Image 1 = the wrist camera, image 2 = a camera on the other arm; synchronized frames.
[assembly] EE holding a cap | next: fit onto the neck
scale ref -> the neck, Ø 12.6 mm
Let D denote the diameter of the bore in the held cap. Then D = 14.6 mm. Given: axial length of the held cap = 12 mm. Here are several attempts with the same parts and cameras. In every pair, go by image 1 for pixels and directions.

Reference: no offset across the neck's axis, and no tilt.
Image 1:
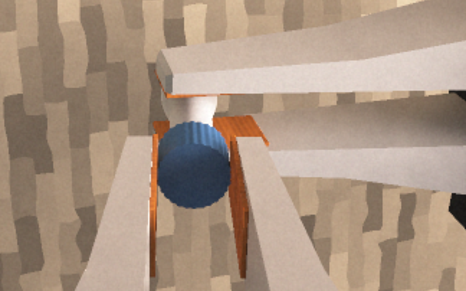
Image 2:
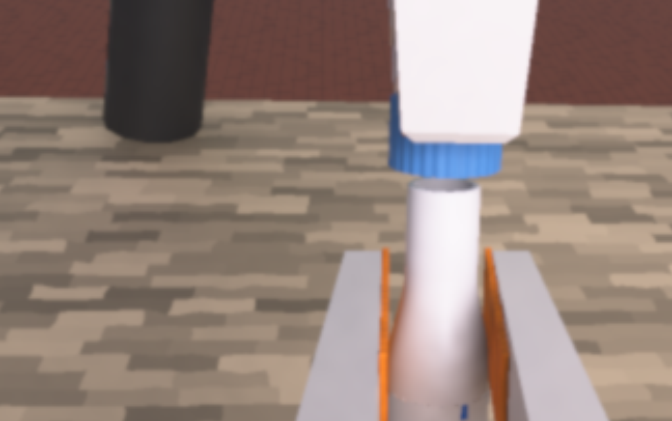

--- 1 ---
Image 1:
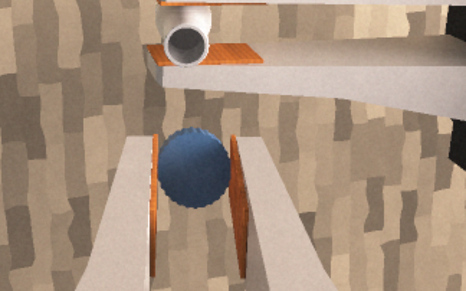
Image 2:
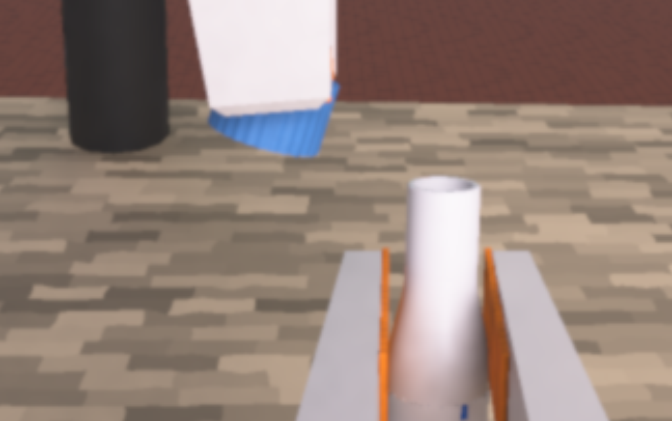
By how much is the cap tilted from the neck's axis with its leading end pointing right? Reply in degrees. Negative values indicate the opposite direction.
-2
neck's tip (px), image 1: [186, 45]

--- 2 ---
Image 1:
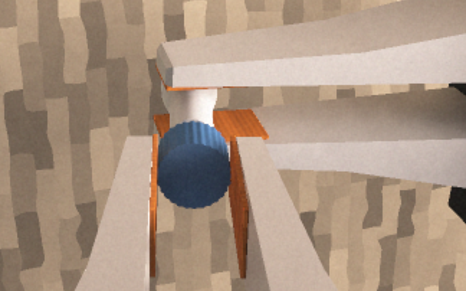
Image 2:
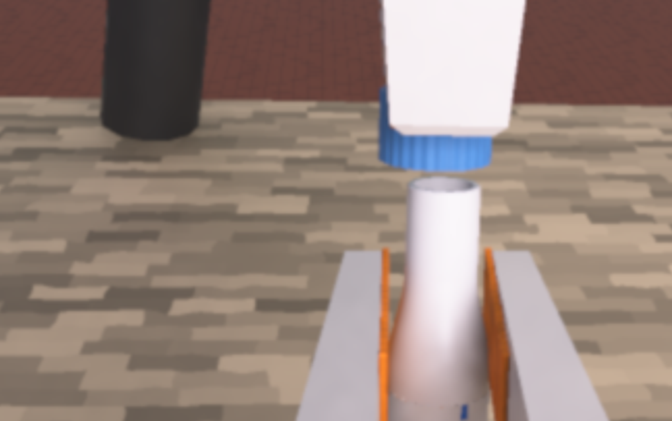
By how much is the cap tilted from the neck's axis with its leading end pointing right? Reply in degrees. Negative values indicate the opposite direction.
0
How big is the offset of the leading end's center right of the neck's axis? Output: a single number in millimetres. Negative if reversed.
0
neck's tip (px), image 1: [192, 139]

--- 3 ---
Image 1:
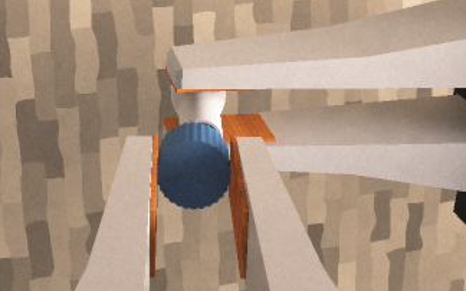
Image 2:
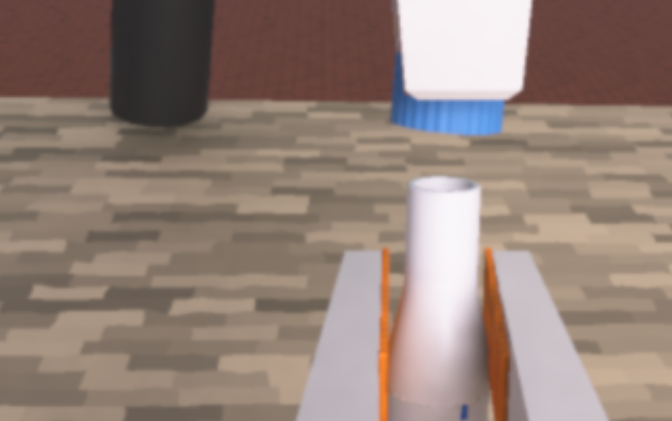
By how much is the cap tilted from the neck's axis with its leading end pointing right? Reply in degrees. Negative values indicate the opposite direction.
1
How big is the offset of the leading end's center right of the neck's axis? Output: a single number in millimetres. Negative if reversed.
-2
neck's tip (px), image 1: [201, 139]
